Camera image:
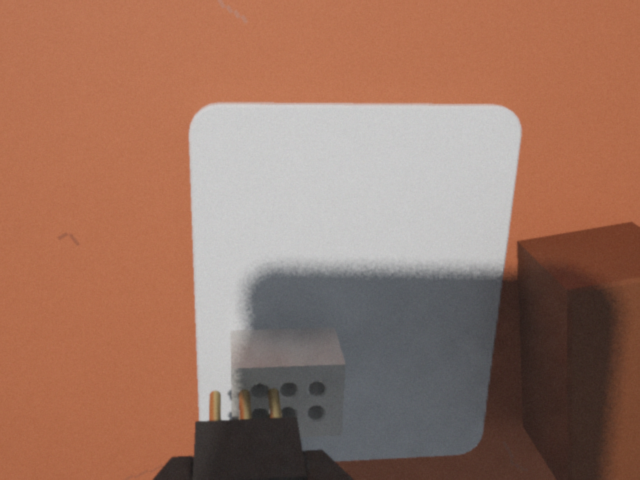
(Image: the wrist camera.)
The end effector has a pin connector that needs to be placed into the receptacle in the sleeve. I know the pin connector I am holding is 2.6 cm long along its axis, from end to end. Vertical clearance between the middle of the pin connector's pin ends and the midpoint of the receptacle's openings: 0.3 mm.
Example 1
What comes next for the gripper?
Shift the pin connector 7.8 mm right and 0.6 mm away from the camera. Then slide it straight in.
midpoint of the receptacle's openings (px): (288, 402)
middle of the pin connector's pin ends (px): (244, 406)
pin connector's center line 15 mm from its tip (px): (247, 462)
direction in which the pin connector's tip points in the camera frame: [-0.13, -0.39, 0.91]
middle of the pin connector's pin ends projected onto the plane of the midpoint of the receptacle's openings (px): (244, 405)
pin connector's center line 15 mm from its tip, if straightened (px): (246, 459)
